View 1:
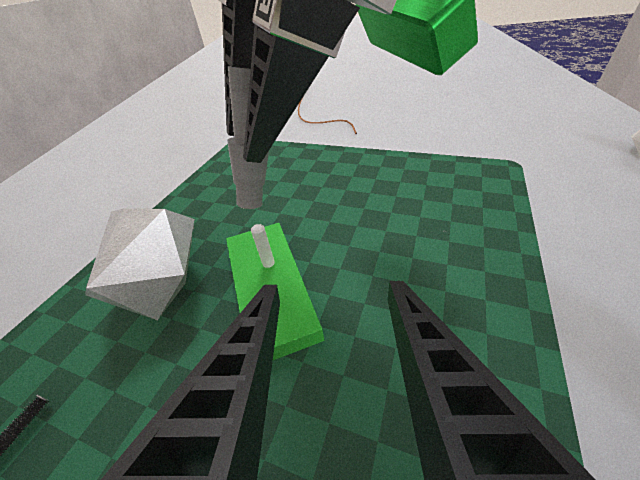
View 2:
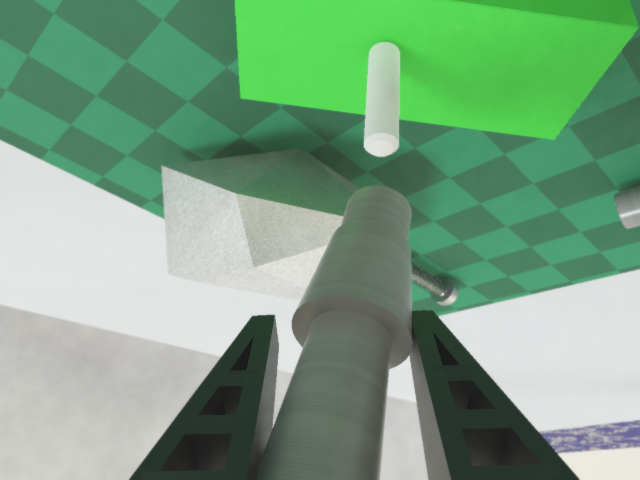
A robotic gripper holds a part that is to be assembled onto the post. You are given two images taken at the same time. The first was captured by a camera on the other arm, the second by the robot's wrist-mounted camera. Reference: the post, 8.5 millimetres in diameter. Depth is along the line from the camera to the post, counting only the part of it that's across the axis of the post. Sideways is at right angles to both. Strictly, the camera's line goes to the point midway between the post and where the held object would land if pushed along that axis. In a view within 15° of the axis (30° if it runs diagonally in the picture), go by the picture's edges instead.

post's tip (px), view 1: [257, 227]
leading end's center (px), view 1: [249, 204]
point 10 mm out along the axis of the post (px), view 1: [253, 214]
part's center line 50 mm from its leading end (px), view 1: [248, 109]
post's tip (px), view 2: [381, 148]
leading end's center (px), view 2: [379, 211]
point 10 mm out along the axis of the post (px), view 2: [379, 182]
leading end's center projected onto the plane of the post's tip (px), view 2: [381, 148]
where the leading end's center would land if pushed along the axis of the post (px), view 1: [257, 227]
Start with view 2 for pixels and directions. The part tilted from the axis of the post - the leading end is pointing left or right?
right
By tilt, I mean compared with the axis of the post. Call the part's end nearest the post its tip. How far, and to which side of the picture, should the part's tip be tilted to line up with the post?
7° to the left
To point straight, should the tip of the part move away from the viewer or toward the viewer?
toward
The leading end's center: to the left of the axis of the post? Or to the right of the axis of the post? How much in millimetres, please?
0.0 mm
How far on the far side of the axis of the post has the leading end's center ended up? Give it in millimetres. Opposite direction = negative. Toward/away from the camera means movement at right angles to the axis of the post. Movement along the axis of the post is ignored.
-0.1
